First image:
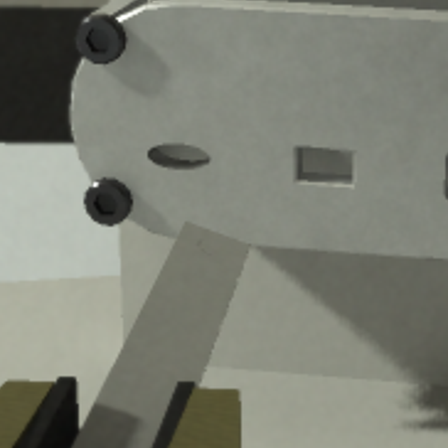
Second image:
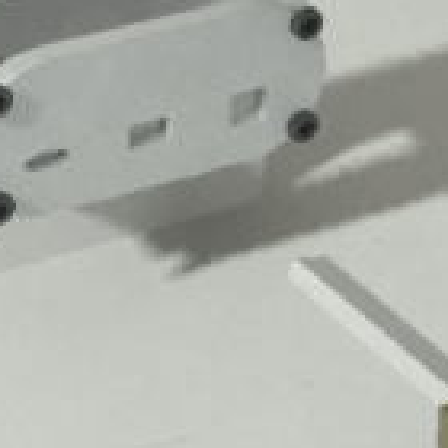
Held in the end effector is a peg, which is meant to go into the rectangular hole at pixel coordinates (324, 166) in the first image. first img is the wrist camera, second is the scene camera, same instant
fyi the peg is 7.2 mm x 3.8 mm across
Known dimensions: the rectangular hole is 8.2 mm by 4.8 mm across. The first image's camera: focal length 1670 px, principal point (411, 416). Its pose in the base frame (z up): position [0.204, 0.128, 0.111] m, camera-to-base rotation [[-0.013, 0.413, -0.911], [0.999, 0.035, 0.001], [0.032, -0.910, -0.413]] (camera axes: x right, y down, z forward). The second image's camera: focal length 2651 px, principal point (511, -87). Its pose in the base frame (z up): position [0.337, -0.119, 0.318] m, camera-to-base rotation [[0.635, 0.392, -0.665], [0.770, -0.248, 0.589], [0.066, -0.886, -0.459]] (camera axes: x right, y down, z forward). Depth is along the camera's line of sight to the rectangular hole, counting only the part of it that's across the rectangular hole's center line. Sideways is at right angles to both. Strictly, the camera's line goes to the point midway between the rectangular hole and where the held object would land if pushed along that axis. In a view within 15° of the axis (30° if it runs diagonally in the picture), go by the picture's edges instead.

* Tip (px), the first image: (212, 249)
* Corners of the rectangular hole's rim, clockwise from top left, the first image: (295, 148), (353, 152), (352, 185), (295, 181)
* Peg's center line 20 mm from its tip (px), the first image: (183, 316)
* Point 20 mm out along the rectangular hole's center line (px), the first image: (296, 208)
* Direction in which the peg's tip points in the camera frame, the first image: [0.03, -0.41, 0.91]
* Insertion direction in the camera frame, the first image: [0.13, -0.41, 0.90]
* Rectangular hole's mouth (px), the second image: (149, 133)
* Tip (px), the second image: (307, 266)
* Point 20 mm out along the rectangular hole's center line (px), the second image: (197, 185)
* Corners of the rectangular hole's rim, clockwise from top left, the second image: (130, 127), (169, 117), (169, 138), (130, 149)
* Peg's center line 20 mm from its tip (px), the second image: (376, 324)
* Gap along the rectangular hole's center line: 63 mm
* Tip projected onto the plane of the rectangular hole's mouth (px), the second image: (147, 96)
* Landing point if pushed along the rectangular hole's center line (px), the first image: (320, 107)
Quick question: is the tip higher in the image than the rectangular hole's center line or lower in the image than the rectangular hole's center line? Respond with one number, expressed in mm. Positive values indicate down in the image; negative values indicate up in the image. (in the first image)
-9
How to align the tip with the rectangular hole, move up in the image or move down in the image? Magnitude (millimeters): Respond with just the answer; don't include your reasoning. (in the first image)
9 mm down
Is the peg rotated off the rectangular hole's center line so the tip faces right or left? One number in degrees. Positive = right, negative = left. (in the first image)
-6
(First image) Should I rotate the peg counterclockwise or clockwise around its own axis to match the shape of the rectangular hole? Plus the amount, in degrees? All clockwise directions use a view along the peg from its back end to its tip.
19 degrees counterclockwise
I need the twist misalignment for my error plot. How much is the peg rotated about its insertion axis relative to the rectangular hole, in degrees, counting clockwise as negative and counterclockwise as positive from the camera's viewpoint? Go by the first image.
-19°
